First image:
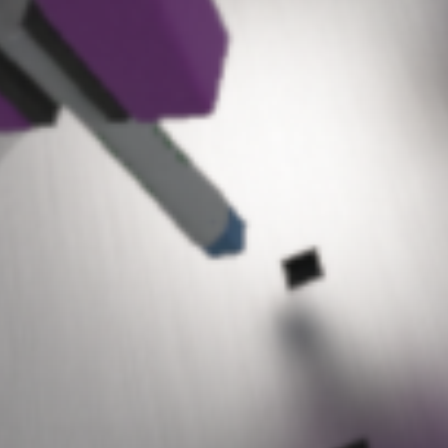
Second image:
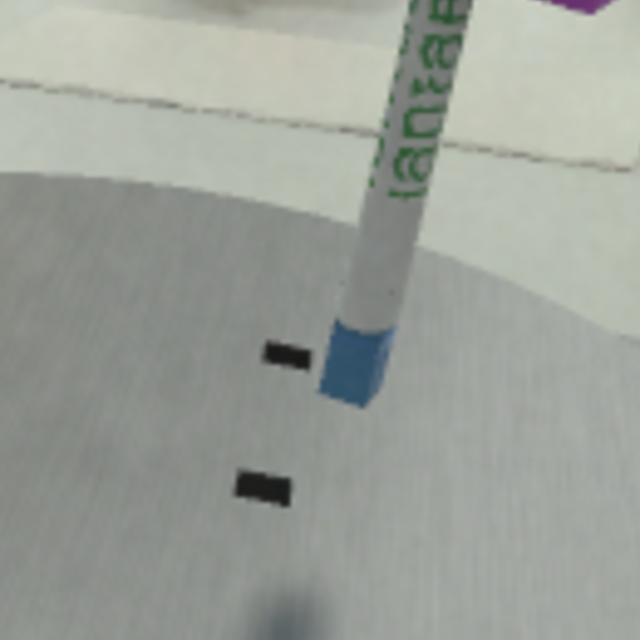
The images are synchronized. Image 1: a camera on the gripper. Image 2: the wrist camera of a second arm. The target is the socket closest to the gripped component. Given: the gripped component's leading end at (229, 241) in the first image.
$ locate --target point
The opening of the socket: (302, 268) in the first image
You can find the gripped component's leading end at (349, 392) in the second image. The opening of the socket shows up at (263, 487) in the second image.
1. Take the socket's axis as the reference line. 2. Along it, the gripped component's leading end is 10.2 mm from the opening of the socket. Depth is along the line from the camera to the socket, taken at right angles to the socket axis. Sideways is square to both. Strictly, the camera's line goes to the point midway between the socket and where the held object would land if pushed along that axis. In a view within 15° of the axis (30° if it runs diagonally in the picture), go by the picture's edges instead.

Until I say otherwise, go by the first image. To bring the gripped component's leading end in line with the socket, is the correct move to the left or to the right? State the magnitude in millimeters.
right, 4 mm

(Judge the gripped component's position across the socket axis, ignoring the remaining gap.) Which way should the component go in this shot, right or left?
It should go right.

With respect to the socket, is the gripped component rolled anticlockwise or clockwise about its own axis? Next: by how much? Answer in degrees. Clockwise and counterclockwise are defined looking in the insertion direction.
Hard to tell from this view: probably between 44° clockwise and 7° clockwise. I'd look again from closer, or from another side.

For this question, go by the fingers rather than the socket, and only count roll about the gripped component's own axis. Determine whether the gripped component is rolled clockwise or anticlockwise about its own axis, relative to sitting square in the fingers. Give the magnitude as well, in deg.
Hard to tell from this view: probably between 16° clockwise and 22° anticlockwise. I'd look again from closer, or from another side.
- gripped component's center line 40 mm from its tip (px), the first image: (59, 54)
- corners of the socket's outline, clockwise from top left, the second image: (239, 468), (292, 479), (288, 506), (234, 495)
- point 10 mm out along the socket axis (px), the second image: (287, 376)
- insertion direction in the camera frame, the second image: [-0.18, 0.84, 0.52]
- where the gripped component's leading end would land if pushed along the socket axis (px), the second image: (322, 506)
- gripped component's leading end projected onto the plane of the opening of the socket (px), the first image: (260, 276)

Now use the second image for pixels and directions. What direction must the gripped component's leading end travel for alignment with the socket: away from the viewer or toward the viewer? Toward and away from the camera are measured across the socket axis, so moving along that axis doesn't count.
away
